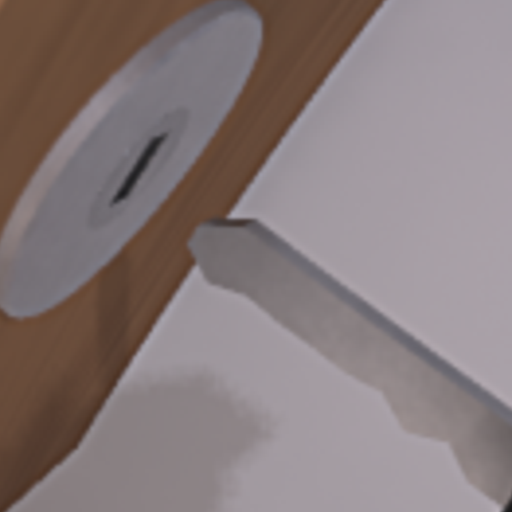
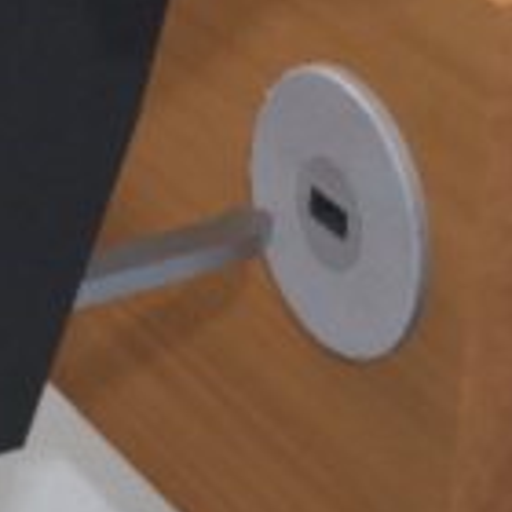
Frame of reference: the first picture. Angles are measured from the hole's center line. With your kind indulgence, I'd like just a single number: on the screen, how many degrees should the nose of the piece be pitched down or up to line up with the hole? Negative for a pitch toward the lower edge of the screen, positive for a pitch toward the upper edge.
+3°
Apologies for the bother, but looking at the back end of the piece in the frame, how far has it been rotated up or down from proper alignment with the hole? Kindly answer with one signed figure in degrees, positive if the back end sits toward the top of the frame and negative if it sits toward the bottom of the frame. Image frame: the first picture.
+3°
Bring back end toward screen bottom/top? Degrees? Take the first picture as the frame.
Toward screen bottom, 3°
